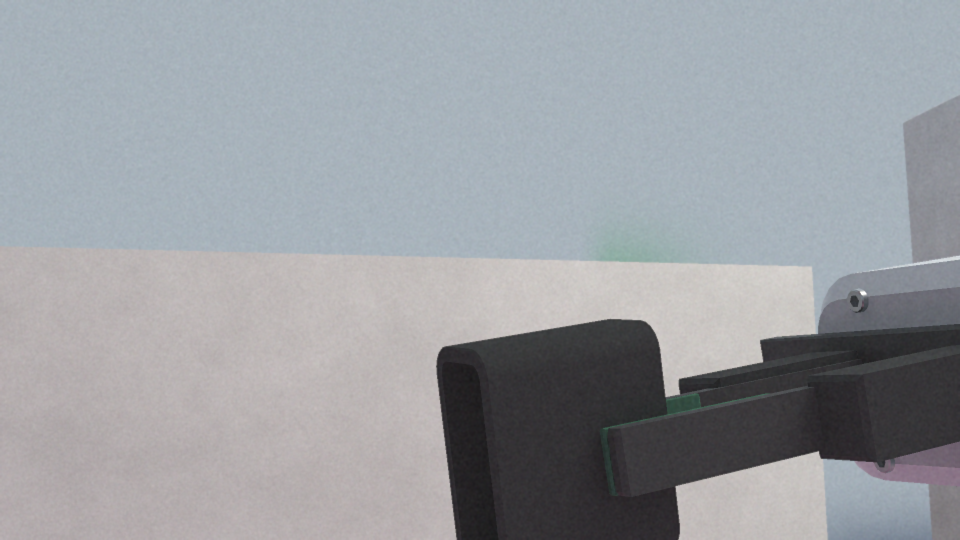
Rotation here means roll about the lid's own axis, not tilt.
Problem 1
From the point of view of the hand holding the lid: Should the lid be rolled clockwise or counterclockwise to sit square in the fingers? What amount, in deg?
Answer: 4.7° clockwise
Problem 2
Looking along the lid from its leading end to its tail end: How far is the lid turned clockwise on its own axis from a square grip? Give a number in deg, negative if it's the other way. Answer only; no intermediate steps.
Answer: +4.7
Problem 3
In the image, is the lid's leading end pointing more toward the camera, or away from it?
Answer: toward
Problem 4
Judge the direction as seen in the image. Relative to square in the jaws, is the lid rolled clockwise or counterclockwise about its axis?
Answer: clockwise
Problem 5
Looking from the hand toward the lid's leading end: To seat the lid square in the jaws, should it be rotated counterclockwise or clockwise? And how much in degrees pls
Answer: 4.7° clockwise
